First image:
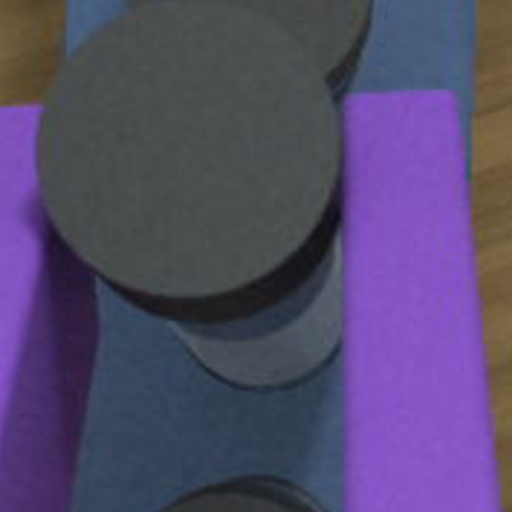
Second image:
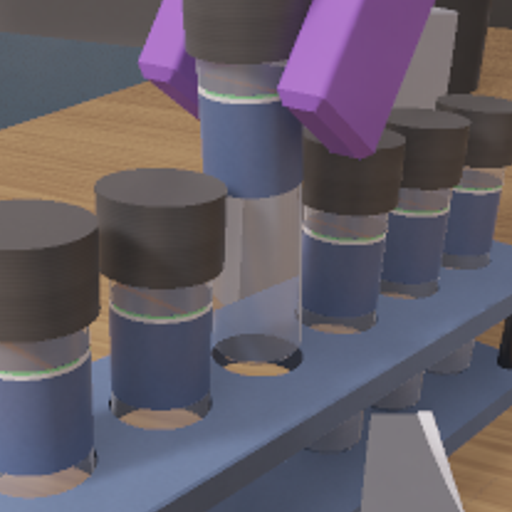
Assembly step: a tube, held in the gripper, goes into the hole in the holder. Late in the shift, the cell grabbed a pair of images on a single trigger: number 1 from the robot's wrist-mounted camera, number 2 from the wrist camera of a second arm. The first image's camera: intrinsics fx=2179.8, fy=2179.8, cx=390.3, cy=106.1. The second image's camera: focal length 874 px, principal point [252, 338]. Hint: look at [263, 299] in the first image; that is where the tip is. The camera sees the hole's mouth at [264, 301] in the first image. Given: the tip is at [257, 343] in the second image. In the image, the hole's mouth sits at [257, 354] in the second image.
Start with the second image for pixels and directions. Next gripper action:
Swing the tube's rear end 4 degrees right and 7 degrees away from the camera, pivoting on its tip. Then guide it straight in.
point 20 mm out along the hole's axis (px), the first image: [248, 298]
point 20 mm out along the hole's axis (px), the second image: [264, 235]
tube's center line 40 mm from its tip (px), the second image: [250, 92]
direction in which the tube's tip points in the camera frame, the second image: [0.03, 0.84, 0.55]
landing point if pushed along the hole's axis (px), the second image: [257, 354]
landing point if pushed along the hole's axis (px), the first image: [264, 300]

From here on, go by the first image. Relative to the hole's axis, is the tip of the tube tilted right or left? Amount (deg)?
right, 1 degree

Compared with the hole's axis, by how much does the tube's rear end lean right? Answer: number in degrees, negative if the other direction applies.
-1

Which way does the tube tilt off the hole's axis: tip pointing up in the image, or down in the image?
down

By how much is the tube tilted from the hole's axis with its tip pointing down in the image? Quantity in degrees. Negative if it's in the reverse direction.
+8
